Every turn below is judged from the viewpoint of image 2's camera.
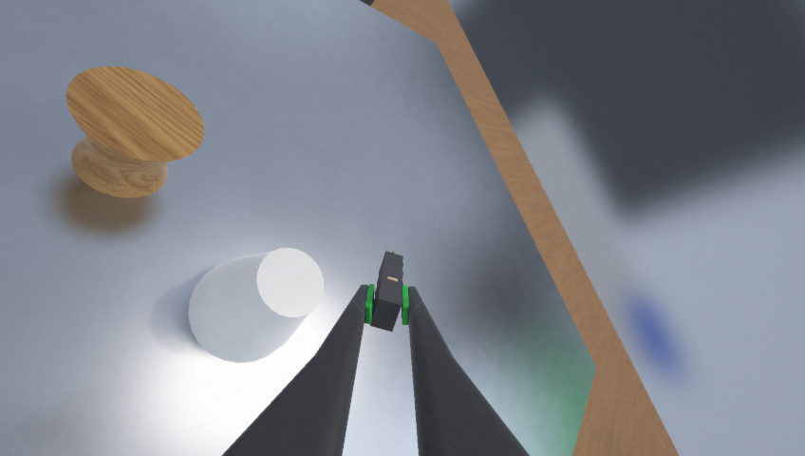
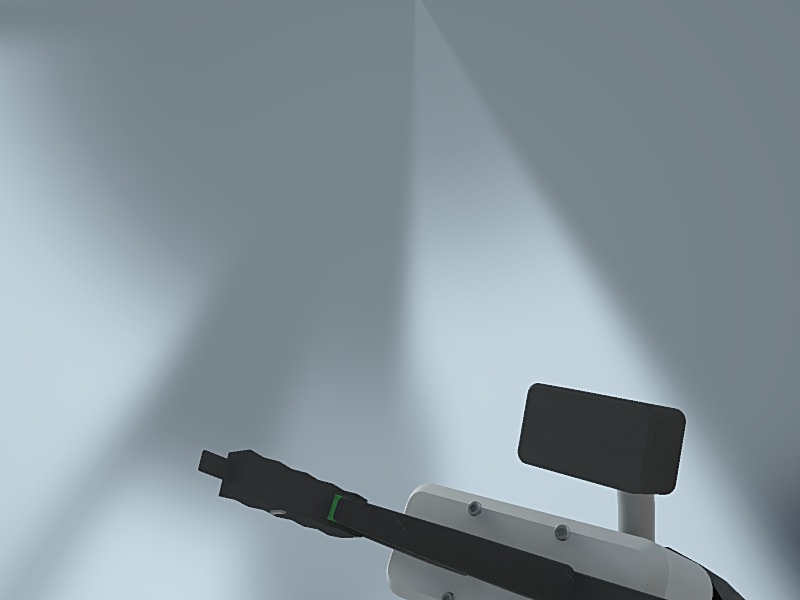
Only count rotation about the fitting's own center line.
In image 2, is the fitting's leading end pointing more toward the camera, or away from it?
Toward

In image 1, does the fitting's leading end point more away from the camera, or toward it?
Away

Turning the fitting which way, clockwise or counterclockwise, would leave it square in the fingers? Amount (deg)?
Clockwise, 15°

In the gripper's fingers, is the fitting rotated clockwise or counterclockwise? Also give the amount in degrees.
Counterclockwise, 15°
